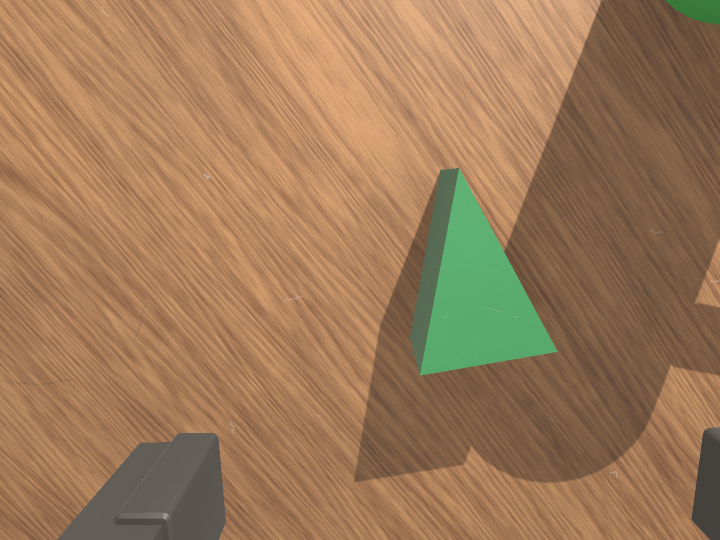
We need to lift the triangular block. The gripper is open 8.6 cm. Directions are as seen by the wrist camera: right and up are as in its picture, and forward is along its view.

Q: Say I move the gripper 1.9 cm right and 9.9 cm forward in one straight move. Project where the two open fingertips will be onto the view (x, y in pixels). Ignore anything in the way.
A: (345, 368) and (562, 365)

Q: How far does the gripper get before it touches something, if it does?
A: All the way
